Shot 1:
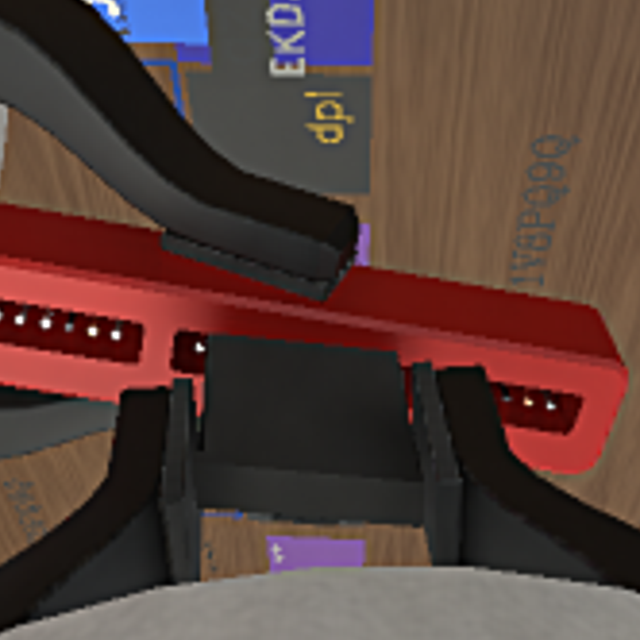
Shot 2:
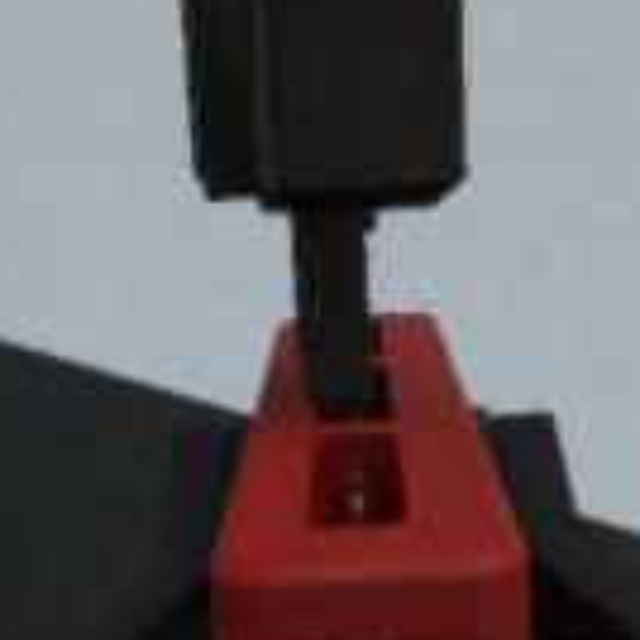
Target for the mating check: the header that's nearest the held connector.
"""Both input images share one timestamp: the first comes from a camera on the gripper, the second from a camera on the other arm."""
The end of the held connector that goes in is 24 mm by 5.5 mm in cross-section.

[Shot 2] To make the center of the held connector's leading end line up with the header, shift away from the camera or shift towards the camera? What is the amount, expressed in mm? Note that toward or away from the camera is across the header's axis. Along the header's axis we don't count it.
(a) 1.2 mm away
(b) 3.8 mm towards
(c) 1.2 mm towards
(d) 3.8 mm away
b
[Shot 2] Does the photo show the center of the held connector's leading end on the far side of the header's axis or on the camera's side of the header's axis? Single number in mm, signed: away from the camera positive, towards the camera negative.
3.8
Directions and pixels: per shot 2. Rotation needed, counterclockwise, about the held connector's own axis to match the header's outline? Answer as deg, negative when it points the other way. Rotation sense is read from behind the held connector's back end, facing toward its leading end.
-3
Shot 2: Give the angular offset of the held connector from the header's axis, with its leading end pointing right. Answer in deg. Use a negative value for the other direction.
0
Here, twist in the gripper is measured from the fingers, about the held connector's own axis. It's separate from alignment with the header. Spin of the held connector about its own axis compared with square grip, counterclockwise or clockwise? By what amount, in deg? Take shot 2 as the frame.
clockwise, 11°
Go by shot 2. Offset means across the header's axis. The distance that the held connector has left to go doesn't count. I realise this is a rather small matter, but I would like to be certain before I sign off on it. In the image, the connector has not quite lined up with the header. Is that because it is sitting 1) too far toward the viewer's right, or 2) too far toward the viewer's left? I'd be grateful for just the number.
2
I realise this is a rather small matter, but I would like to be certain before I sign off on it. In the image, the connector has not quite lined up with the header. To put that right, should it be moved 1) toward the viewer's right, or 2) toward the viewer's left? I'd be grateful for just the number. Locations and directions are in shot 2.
1
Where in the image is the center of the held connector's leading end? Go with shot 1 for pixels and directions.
[301, 359]
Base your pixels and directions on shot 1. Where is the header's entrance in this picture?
[269, 365]
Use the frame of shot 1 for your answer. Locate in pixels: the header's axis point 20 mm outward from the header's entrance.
[267, 456]
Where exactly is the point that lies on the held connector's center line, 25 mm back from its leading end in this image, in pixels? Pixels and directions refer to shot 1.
[308, 477]
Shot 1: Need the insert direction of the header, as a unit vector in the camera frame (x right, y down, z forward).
[0.00, -0.54, 0.84]
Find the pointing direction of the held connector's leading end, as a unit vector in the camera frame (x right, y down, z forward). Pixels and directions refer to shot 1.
[-0.03, -0.55, 0.84]
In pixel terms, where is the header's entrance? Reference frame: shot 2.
[354, 392]
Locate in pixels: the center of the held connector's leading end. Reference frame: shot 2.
[332, 380]
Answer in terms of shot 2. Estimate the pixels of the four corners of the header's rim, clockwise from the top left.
[319, 367], [386, 364], [395, 421], [314, 425]
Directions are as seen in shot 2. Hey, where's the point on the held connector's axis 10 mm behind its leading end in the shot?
[326, 265]
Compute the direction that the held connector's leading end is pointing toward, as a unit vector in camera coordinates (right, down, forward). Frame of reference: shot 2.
[0.05, 0.97, 0.25]
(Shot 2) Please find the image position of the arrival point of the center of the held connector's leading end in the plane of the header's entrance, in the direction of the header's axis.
[332, 384]
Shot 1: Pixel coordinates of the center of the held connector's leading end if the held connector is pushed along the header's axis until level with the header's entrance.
[301, 358]
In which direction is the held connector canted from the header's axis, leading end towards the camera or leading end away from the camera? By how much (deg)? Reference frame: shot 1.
0°
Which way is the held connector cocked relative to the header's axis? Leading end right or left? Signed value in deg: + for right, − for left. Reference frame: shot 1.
-1
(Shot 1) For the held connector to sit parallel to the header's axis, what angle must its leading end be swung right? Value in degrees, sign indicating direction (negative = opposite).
1
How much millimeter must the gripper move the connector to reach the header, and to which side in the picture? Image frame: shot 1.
4.0 mm to the left
